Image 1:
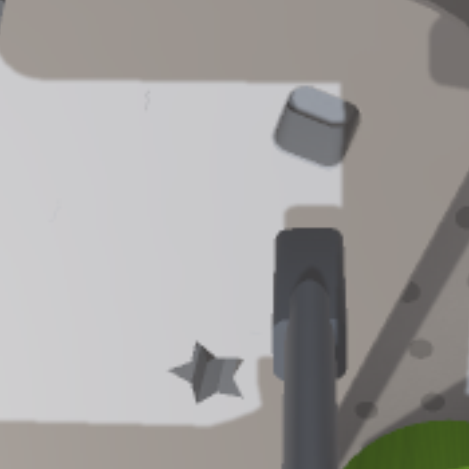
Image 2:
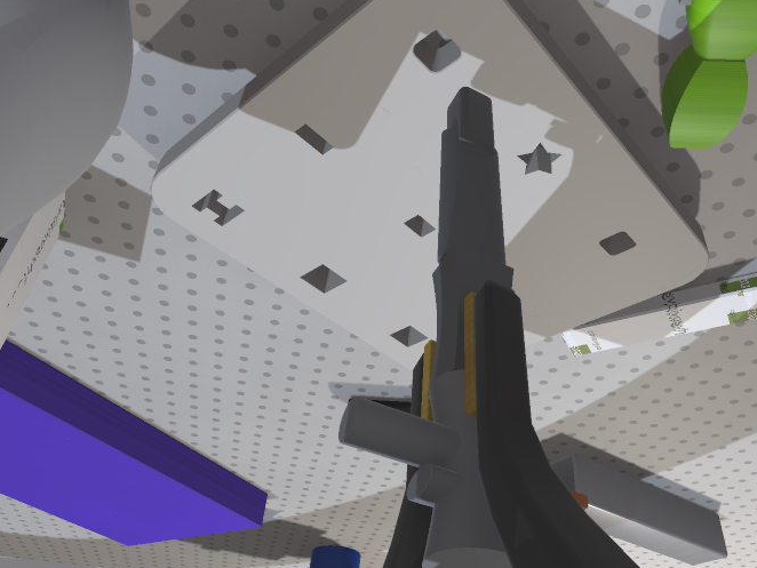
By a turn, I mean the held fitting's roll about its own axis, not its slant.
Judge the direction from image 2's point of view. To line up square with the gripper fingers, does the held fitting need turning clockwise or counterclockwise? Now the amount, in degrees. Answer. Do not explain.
0 degrees
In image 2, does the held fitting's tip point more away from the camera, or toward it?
away
